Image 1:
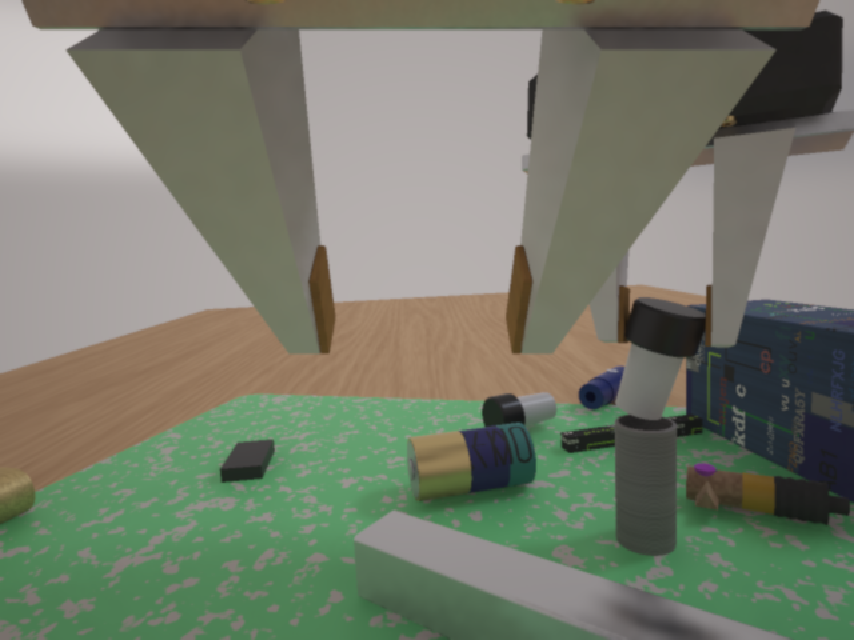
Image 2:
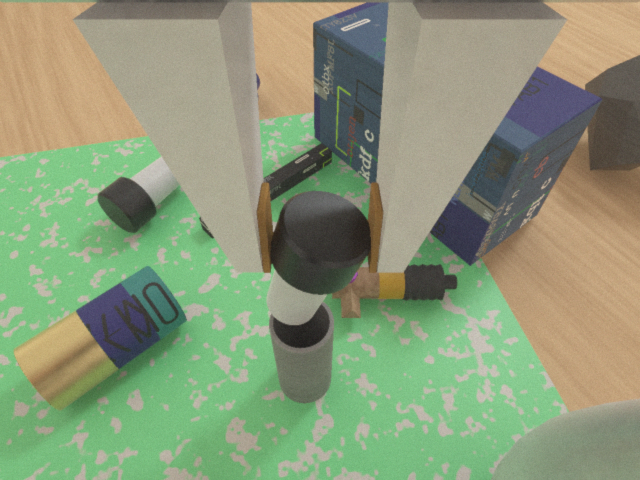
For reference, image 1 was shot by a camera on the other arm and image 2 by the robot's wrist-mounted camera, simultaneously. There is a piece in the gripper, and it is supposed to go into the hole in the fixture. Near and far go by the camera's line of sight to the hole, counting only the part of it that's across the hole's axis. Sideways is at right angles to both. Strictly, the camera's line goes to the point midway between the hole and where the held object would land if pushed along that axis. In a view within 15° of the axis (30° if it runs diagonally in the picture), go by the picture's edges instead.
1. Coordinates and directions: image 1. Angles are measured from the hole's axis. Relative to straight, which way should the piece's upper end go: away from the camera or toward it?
Its upper end should go away from the camera.

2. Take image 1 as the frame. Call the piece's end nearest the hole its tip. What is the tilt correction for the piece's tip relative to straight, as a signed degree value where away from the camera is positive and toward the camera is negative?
-3°

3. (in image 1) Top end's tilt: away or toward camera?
toward

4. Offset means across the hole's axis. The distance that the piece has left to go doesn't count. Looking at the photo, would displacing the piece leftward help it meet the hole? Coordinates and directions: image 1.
No

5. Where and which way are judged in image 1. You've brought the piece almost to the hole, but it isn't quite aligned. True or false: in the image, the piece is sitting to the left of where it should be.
True

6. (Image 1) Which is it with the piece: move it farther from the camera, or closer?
Move it closer to the camera, 6 mm.

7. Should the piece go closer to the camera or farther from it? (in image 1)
Closer

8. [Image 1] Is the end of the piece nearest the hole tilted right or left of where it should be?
left

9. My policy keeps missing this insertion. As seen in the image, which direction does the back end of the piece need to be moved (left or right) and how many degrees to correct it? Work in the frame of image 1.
Left, 16 degrees

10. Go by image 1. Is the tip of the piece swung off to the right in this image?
No.
